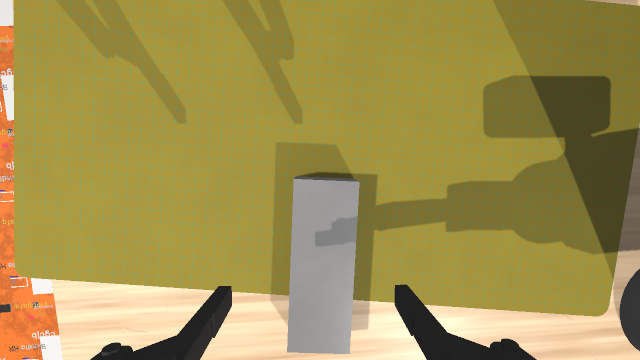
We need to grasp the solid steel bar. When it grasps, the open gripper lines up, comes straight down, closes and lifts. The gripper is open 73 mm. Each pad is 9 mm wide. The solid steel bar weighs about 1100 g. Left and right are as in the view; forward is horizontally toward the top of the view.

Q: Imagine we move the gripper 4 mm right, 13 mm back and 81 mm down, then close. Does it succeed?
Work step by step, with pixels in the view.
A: Open fingertips: (269, 260) and (369, 259)
Their height above the table: 9 mm
Way in: clear.
The fingers overlap it by 16 mm from their tips.
Width at the pads: 43 mm
Once gripped, the pads press on it head-on.
Weight: about 1100 g
Center of mass: (321, 262), 1 mm horizontally from the middle of where it's gripped
The pads can hold that.
Answer: Yes

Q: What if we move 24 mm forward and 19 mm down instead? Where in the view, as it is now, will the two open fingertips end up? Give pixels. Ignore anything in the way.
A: (241, 231) and (385, 231)

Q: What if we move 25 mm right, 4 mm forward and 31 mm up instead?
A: (279, 326) and (491, 324)

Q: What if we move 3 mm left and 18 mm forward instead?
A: (224, 255) and (389, 255)

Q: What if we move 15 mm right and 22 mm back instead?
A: (266, 341) and (426, 340)

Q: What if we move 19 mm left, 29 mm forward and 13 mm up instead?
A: (172, 239) and (358, 239)

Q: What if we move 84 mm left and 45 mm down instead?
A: (111, 260) and (234, 260)
